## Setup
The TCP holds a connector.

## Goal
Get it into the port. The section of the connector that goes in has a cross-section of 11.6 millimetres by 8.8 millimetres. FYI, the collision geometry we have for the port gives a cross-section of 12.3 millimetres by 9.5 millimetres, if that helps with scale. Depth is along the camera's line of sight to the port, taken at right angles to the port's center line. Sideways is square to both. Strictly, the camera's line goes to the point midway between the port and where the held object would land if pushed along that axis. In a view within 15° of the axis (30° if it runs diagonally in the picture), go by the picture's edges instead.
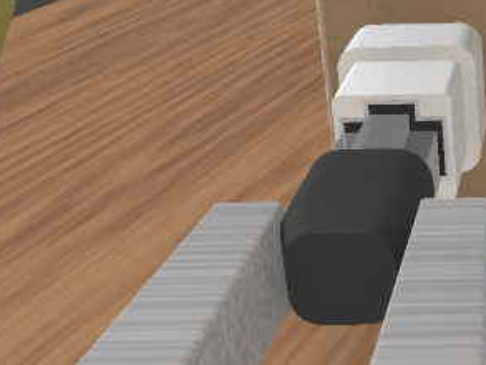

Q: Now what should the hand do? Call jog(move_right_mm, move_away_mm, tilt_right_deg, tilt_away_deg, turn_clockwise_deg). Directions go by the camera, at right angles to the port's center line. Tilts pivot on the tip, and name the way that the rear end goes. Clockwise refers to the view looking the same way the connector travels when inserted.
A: jog(0.0, 0.0, 0, 0, 0)
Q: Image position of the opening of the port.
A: (395, 149)
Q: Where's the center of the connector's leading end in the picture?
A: (392, 156)
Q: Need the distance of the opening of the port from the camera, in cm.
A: 15.5 cm
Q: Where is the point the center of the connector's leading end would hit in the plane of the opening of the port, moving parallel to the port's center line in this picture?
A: (394, 149)
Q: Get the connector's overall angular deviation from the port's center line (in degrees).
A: 0
